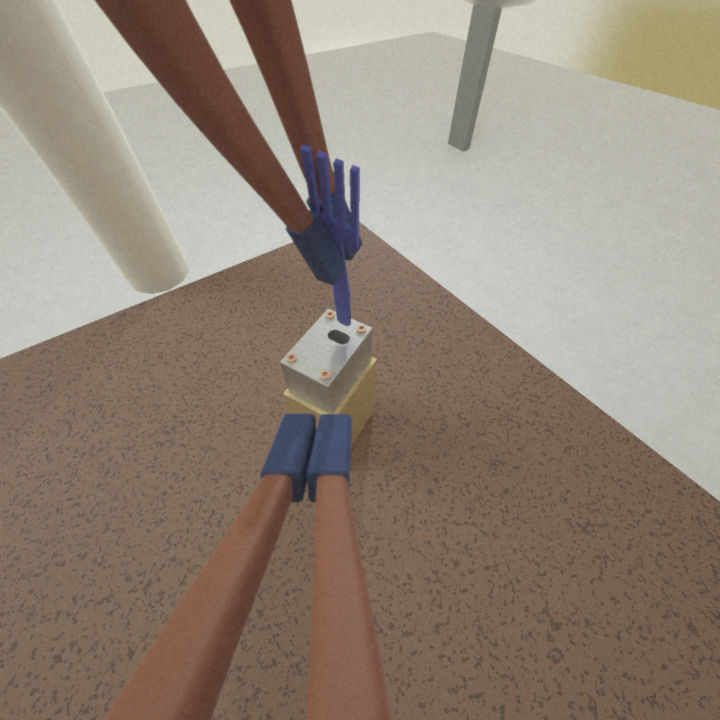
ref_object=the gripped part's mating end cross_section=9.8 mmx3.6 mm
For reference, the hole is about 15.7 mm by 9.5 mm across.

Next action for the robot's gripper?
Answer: Swing the gripped part's top 21° further from the camera, pivoting on its leading end. Turn it 5° clockwise, as seen from its top. Move the gripped part 4 mm to the left and 5 mm nearer to the camera. Then slide it straight in.

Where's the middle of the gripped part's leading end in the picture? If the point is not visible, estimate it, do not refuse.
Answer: x=344, y=323

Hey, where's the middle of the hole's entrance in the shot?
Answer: x=338, y=336

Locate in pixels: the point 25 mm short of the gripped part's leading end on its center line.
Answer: x=342, y=307

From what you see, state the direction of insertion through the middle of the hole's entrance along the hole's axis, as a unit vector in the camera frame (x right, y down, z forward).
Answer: [0.00, 0.60, 0.80]

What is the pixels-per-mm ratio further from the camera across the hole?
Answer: 1.2

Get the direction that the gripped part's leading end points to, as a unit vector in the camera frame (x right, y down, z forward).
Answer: [-0.01, 0.27, 0.96]

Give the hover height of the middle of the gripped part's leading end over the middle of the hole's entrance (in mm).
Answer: 7 mm

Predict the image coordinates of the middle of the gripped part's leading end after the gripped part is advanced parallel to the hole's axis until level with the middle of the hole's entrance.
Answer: x=344, y=330

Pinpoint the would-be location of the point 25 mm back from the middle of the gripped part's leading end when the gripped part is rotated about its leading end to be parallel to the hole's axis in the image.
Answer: x=342, y=294
